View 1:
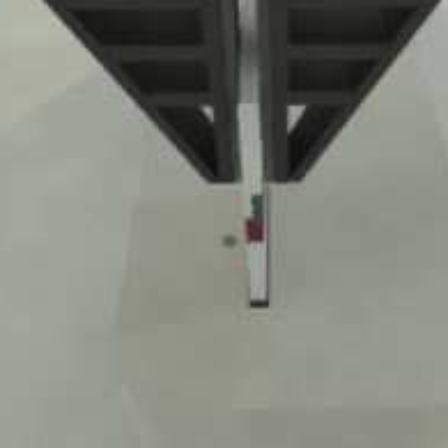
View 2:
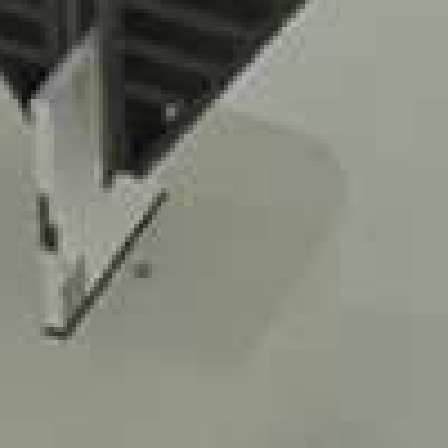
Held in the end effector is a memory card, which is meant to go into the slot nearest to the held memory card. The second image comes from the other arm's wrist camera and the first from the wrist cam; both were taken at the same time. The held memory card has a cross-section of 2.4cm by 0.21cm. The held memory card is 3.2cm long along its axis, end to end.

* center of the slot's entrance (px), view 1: (259, 241)
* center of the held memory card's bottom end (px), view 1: (259, 237)
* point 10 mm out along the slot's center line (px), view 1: (256, 191)
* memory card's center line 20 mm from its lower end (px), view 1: (253, 127)
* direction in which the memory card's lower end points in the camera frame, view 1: [0.00, 0.63, 0.78]
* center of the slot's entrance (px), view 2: (107, 259)
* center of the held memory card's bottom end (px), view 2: (107, 253)
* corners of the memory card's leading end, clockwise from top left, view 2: (148, 181), (164, 187), (63, 331), (45, 324)
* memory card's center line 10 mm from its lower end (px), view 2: (105, 189)
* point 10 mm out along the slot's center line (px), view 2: (105, 195)
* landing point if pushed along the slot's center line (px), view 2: (107, 259)
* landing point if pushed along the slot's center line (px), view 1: (259, 241)

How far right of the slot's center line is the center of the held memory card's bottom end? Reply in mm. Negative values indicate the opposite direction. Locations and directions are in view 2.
0.0
